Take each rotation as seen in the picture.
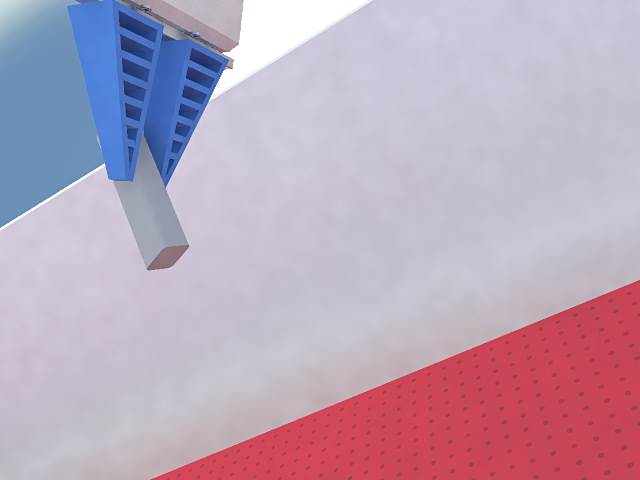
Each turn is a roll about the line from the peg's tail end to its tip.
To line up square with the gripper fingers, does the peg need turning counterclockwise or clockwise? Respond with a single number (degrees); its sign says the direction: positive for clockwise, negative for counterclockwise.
19
